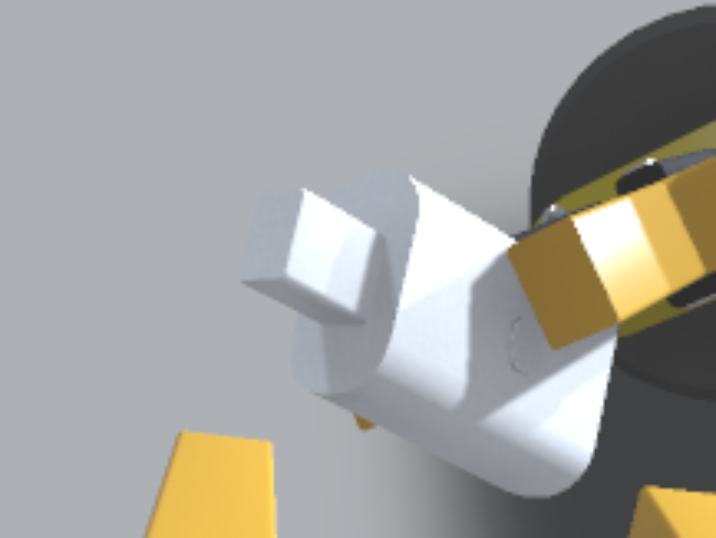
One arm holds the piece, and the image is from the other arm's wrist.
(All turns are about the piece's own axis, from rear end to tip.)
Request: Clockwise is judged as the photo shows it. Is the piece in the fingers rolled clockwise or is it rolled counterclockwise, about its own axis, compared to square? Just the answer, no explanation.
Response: clockwise
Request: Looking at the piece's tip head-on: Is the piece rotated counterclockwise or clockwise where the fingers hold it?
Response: clockwise
